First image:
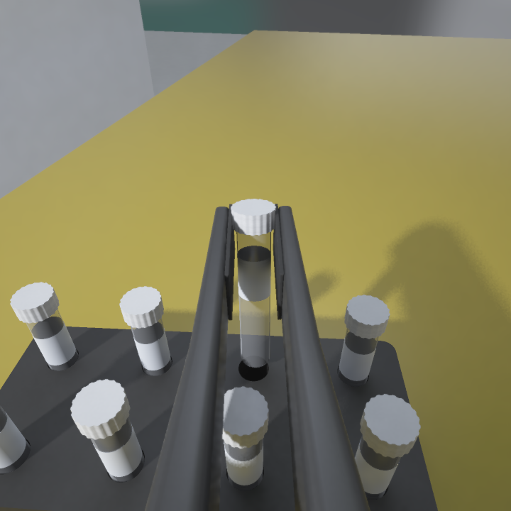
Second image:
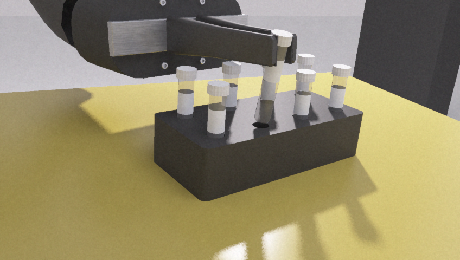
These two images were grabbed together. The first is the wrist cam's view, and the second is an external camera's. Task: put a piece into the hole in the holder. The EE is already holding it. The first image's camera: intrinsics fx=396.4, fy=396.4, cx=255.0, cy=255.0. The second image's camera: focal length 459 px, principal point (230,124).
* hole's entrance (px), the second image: (260,125)

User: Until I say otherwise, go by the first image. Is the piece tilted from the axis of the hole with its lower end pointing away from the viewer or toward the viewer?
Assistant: toward

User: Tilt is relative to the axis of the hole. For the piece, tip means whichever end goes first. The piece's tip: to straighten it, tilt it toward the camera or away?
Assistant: Away, by 9°.
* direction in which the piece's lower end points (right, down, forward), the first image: [0.01, 0.88, 0.48]
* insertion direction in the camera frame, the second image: [-0.07, 0.93, 0.36]
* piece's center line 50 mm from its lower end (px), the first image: (253,227)
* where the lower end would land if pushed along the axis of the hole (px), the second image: (261,125)
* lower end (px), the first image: (255,358)
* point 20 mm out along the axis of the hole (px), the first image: (252,330)

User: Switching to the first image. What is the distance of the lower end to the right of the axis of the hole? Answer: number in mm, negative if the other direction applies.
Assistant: 0.7
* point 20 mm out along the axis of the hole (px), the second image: (263,94)
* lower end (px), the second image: (261,119)
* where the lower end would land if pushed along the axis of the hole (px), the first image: (255,365)

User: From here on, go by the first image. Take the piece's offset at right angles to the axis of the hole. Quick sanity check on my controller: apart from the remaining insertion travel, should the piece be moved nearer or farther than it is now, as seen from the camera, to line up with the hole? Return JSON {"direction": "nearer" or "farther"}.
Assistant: {"direction": "nearer"}

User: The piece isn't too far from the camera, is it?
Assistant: Yes, it is.
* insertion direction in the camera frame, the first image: [0.01, 0.79, 0.62]
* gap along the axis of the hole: 4.2 mm
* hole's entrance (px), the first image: (253,368)

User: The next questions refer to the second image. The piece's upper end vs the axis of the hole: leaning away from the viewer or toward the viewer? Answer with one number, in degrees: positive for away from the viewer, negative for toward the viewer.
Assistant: -6

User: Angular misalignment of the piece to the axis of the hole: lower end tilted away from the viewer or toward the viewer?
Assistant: away
